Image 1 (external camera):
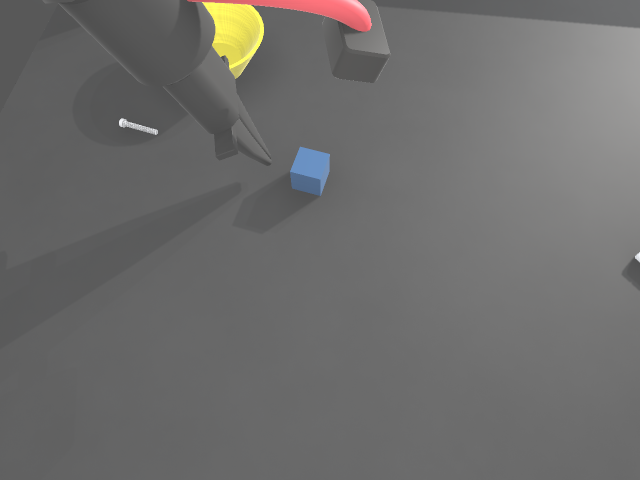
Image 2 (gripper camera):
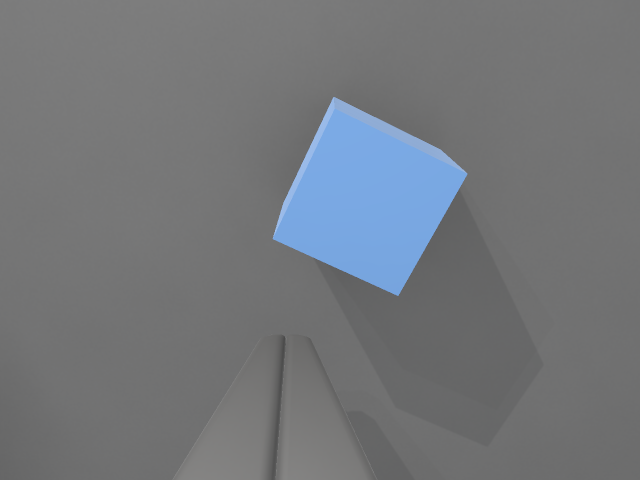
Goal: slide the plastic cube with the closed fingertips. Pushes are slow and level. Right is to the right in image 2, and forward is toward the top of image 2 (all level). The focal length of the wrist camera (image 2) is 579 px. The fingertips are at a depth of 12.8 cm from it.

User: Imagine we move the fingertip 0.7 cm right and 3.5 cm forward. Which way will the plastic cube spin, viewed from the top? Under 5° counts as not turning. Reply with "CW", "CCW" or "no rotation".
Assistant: CW

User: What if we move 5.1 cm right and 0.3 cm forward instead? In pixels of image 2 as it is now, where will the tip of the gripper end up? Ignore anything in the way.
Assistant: (519, 331)

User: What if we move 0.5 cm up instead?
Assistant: (284, 353)

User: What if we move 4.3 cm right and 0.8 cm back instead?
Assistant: (479, 375)

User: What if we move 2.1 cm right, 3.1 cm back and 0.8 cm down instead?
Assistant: (375, 437)
